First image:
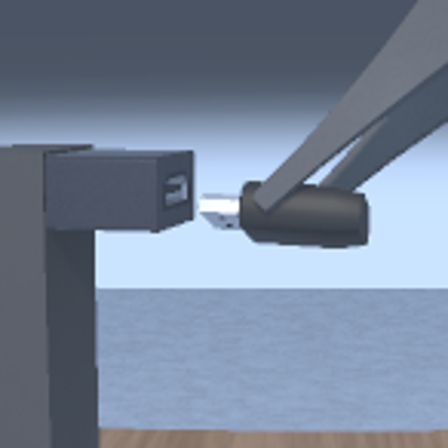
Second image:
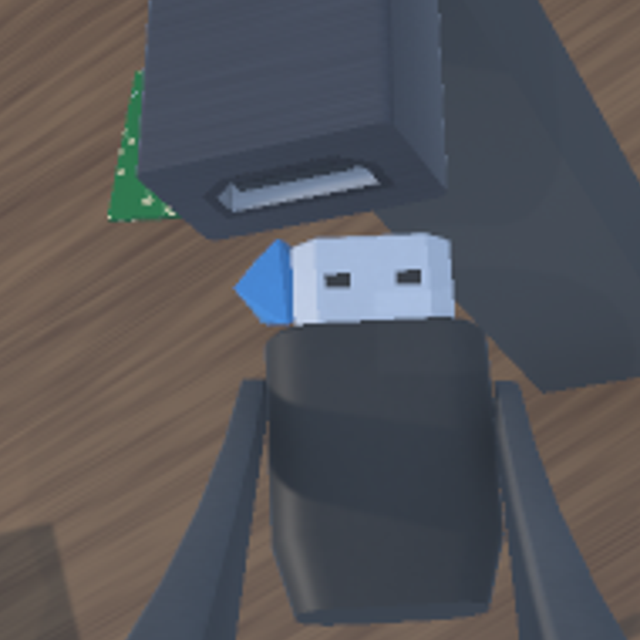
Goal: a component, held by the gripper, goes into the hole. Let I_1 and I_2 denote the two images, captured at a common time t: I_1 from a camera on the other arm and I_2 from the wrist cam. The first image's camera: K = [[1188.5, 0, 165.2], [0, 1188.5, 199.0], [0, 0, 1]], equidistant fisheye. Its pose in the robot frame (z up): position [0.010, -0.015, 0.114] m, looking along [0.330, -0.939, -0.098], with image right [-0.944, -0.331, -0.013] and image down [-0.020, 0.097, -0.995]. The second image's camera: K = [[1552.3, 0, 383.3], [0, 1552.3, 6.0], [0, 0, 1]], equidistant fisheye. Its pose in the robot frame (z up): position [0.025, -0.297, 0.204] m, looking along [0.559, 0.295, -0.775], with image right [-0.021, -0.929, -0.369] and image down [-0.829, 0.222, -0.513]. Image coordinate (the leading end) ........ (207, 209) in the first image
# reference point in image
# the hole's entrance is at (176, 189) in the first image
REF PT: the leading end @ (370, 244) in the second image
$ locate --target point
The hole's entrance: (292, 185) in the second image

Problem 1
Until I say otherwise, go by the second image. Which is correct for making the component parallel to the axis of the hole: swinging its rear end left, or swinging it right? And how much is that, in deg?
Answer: left, 2°
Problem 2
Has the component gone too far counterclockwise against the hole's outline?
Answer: No
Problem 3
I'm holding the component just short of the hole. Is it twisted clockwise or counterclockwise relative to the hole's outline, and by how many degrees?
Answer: Clockwise, 22 degrees.
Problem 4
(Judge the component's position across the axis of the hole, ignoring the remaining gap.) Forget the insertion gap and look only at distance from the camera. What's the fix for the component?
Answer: Move it toward the camera.
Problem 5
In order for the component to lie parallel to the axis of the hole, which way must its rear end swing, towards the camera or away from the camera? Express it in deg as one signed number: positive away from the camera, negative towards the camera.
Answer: -2
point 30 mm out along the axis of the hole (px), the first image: (319, 192)
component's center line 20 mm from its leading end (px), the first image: (300, 215)
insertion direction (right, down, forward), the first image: [-0.94, -0.02, 0.33]
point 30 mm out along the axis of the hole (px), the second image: (291, 511)
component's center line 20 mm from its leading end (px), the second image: (382, 460)
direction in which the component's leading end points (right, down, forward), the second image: [-0.06, -0.84, 0.53]
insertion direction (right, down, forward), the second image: [-0.02, -0.83, 0.56]
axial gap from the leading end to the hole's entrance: 4.9 mm
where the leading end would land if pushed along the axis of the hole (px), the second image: (369, 196)
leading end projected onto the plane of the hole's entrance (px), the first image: (185, 209)
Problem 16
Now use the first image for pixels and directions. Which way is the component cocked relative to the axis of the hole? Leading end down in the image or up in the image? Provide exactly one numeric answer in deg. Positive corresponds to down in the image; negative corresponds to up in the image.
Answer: -2
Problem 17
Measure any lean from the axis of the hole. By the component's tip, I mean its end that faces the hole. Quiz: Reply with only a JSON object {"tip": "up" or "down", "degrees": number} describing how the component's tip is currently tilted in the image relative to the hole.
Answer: {"tip": "up", "degrees": 2}
